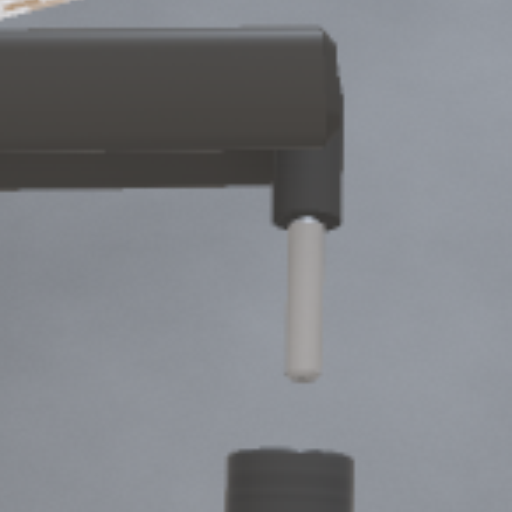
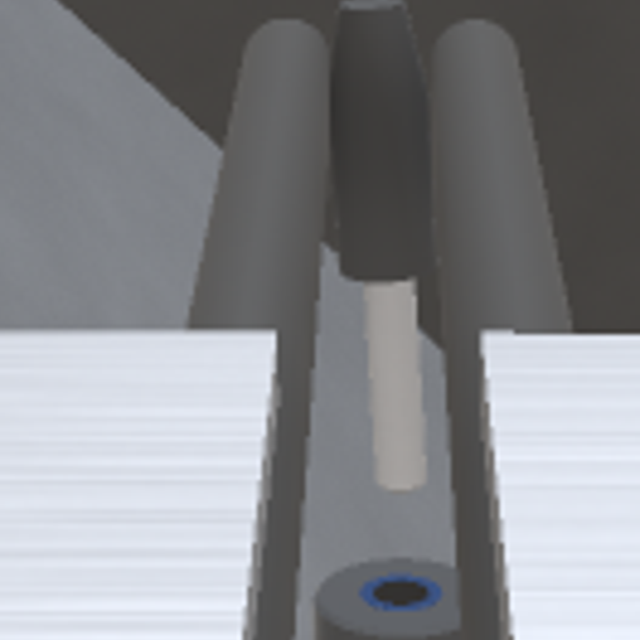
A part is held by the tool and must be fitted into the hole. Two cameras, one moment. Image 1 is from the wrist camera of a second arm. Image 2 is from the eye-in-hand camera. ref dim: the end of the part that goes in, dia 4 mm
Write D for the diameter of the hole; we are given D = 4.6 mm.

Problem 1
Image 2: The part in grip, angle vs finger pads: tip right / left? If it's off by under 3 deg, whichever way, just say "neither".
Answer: right
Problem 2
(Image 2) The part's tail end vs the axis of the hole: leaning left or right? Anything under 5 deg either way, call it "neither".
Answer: neither
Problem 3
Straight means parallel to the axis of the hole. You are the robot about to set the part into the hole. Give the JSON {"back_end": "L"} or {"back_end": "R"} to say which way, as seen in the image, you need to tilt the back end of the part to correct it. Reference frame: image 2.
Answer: {"back_end": "R"}
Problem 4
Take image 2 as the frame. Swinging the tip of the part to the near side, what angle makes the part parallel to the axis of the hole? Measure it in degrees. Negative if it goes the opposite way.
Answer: 0
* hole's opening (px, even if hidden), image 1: [290, 455]
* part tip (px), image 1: [303, 379]
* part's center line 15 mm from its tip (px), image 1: [306, 247]
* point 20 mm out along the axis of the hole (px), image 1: [296, 275]
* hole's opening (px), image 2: [401, 593]
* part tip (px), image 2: [402, 486]
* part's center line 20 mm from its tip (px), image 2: [386, 243]
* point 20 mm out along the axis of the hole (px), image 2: [402, 350]
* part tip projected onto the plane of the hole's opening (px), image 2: [401, 587]
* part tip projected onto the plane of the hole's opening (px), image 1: [300, 456]
